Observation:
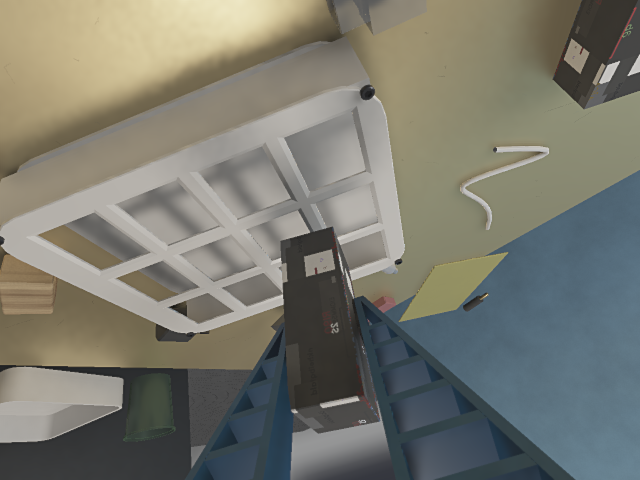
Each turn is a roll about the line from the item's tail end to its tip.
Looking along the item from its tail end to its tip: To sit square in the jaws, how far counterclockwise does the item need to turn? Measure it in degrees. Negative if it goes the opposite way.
0
